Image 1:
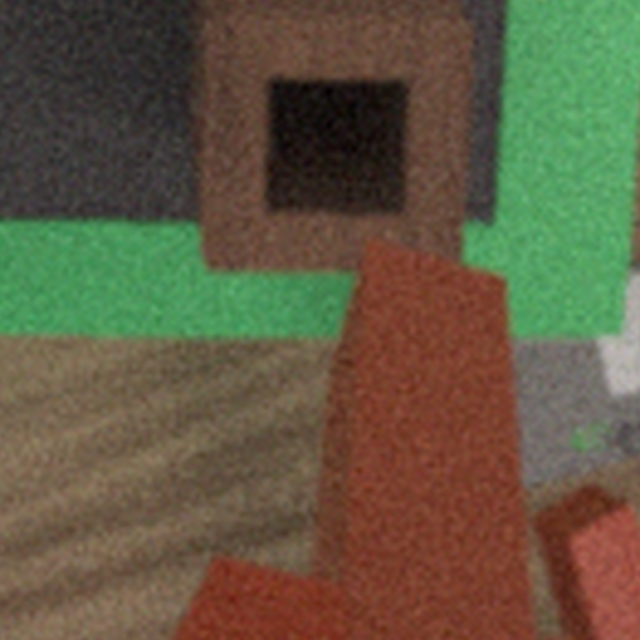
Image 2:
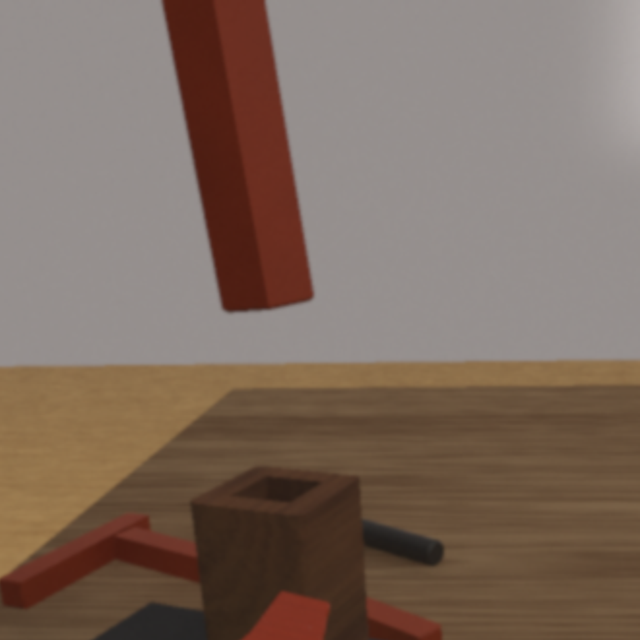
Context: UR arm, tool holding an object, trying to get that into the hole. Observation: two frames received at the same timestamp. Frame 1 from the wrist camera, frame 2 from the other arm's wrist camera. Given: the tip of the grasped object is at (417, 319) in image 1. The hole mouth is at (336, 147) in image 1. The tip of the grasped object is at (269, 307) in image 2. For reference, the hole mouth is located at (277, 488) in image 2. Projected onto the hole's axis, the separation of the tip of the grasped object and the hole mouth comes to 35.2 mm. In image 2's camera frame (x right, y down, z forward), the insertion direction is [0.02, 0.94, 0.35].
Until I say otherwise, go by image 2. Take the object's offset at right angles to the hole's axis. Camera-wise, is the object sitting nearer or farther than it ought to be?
nearer
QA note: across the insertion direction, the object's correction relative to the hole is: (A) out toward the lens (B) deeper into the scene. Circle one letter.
B
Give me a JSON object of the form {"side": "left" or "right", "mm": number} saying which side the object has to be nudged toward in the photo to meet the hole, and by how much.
{"side": "left", "mm": 1.4}
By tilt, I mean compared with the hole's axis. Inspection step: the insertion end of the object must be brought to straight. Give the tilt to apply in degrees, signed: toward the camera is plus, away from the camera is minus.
-3°
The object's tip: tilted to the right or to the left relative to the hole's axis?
right
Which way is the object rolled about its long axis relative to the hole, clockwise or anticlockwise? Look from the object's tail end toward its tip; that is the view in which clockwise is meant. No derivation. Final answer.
clockwise
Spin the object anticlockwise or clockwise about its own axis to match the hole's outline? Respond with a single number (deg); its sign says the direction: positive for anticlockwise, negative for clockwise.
13
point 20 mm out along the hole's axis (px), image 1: (355, 216)
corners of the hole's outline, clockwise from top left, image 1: (267, 77), (410, 79), (404, 215), (263, 214)
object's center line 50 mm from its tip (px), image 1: (414, 605)
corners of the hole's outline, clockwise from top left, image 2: (229, 495), (266, 475), (323, 481), (290, 502)
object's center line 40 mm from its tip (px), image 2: (224, 59)
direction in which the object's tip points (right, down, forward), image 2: [0.13, 0.94, 0.31]
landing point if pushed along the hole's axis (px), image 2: (285, 496)
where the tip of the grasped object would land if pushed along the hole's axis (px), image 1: (376, 184)
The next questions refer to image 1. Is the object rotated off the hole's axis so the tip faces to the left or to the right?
right
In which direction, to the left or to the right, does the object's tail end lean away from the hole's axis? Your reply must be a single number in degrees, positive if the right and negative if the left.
-6
